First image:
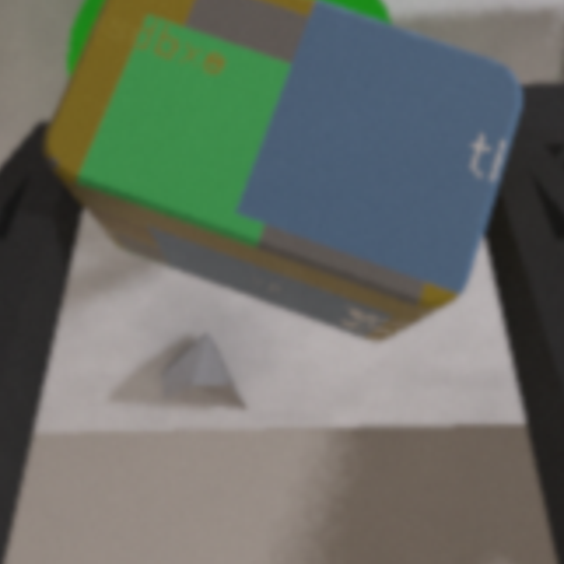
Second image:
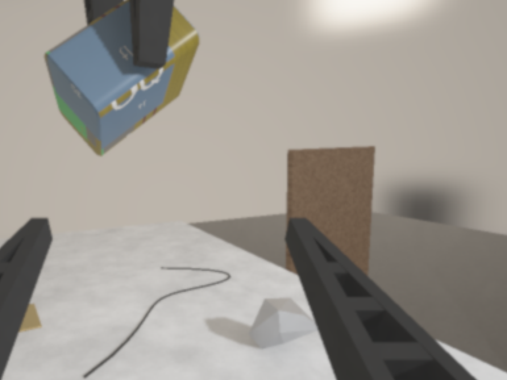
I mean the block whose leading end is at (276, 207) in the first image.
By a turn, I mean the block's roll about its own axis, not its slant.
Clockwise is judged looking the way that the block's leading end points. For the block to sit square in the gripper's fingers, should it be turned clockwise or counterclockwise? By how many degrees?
Counterclockwise, 20 degrees
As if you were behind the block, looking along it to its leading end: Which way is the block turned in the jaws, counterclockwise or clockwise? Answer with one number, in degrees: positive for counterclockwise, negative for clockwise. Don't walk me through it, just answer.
-20
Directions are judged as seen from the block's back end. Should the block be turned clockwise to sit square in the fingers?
No
